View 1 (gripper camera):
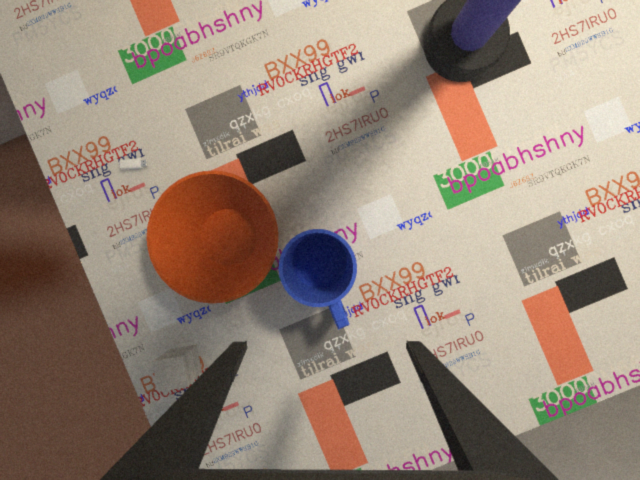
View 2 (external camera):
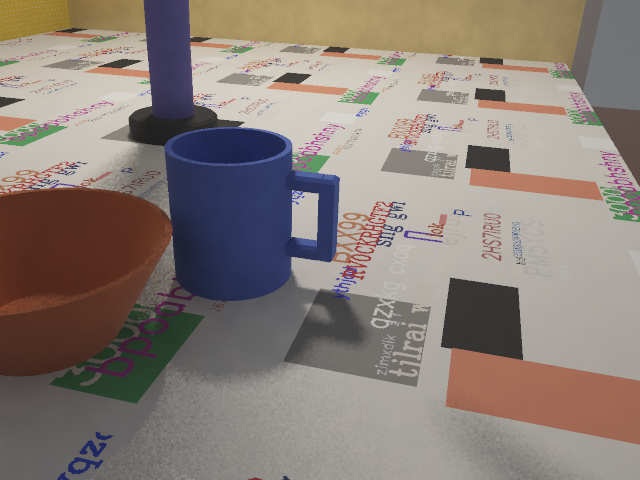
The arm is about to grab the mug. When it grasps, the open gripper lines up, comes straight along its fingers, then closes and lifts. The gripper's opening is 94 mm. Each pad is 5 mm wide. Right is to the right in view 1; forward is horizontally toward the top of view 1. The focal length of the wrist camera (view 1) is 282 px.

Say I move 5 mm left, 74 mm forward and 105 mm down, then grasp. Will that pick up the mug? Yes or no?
No

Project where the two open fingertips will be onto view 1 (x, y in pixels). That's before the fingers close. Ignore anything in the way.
(271, 226) and (369, 225)

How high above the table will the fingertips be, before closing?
64 mm

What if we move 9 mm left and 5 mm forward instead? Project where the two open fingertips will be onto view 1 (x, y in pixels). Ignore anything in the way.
(232, 335) and (391, 335)

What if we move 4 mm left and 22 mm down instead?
(250, 332) and (390, 331)

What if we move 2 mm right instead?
(250, 344) and (409, 344)

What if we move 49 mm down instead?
(264, 320) and (387, 319)

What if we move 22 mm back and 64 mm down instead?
(269, 341) and (384, 341)

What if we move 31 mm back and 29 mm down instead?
(258, 372) and (393, 372)

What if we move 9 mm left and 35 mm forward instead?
(231, 285) and (390, 284)

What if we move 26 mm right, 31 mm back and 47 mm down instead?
(298, 361) and (422, 361)
